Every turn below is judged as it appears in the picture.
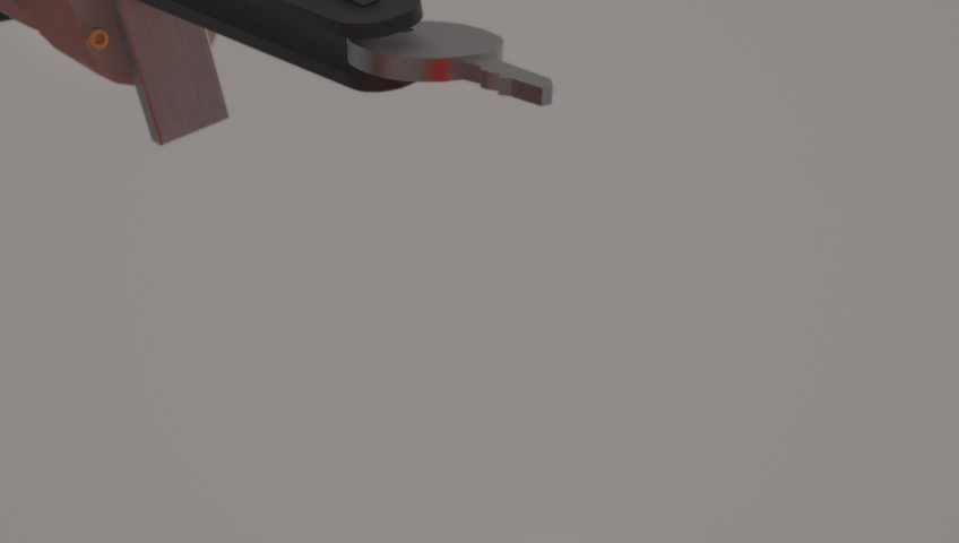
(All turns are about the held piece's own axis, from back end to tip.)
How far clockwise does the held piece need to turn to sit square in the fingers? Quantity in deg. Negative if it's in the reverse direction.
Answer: -13
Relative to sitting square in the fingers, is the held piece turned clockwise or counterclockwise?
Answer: clockwise
